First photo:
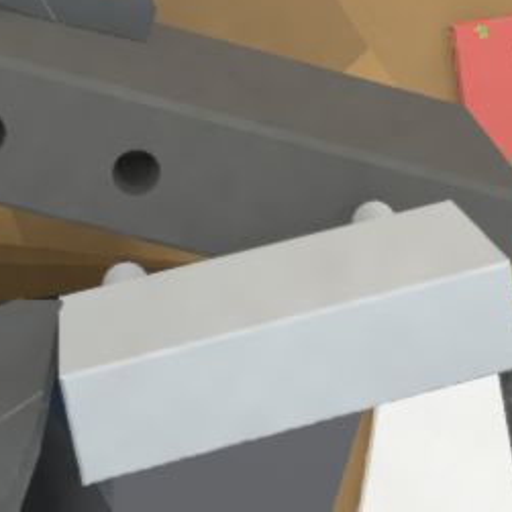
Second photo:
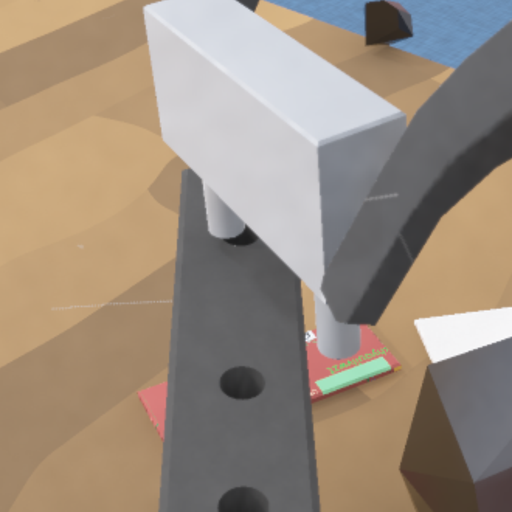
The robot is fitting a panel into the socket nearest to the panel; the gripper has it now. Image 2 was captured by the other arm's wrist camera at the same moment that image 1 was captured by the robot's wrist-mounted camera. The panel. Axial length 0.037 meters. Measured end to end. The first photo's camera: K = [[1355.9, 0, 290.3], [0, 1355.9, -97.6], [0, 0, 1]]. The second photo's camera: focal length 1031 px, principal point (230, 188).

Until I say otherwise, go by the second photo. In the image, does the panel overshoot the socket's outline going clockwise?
No.
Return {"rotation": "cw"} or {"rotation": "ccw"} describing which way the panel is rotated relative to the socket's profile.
{"rotation": "ccw"}
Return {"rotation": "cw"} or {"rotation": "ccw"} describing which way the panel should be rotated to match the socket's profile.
{"rotation": "cw"}
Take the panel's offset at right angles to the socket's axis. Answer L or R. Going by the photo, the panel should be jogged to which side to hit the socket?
L
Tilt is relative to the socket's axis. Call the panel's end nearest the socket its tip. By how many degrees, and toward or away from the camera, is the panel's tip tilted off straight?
2 degrees, toward the camera.
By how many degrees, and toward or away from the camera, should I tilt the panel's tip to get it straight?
2 degrees, away from the camera.
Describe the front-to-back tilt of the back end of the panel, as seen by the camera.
Leaning away from the camera
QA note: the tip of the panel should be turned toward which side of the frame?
Left
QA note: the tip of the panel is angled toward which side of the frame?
Right
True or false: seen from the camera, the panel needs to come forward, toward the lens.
True
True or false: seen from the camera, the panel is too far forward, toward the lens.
False
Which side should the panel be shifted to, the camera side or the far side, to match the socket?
The camera side, 1 mm.
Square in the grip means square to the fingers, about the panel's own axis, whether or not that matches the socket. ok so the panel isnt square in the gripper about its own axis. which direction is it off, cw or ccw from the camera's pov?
ccw
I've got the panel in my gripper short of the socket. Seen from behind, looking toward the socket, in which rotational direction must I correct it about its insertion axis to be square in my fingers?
Clockwise
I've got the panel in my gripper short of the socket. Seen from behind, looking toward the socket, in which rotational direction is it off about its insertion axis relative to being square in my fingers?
Counter-clockwise
